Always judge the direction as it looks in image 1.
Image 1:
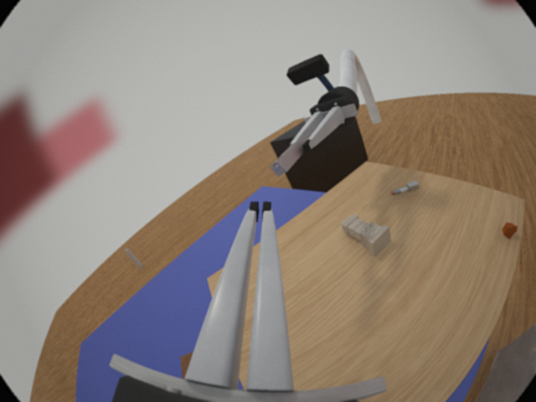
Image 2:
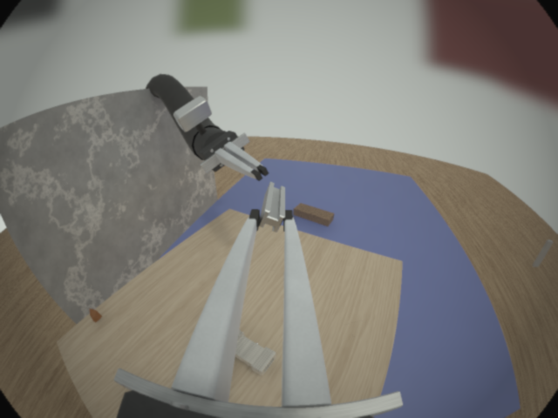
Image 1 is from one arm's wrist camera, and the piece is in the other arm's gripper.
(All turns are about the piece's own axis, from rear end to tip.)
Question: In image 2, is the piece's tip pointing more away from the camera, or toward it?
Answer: Away
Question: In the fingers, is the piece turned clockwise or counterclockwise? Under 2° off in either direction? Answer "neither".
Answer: Counterclockwise
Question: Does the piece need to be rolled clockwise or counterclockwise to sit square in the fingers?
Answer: Clockwise
